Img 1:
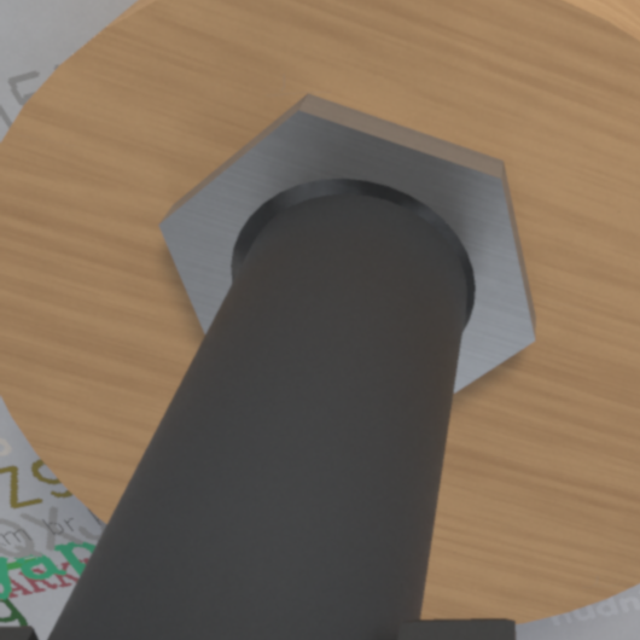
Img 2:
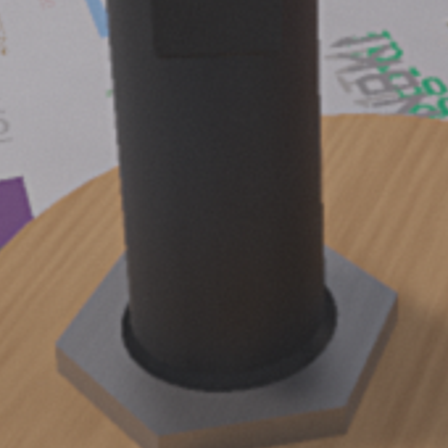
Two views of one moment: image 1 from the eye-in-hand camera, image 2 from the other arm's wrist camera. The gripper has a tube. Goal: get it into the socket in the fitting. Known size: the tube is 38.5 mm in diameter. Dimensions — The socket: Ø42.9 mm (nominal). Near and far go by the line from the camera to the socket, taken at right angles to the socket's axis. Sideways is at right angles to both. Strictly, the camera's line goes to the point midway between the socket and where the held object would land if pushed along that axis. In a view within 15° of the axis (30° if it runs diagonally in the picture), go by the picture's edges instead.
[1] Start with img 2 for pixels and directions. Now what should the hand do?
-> It's lined up and straight, so guide it straight in.

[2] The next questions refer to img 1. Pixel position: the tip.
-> (357, 289)

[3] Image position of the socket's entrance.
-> (354, 285)

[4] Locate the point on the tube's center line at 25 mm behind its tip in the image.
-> (327, 382)

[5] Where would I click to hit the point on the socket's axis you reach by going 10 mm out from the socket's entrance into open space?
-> (343, 318)

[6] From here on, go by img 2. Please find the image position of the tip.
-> (228, 308)

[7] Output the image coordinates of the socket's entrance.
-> (229, 317)

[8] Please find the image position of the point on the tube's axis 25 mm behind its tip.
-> (223, 201)

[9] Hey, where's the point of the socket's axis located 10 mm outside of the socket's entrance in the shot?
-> (227, 275)

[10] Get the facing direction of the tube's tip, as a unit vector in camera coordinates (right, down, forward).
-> [0.01, 0.93, 0.37]

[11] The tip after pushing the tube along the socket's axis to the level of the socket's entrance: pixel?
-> (228, 315)

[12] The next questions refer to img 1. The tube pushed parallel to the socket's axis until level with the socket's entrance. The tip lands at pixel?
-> (359, 284)

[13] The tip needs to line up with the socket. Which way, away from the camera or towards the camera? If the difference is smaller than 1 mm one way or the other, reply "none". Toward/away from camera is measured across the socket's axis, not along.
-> none
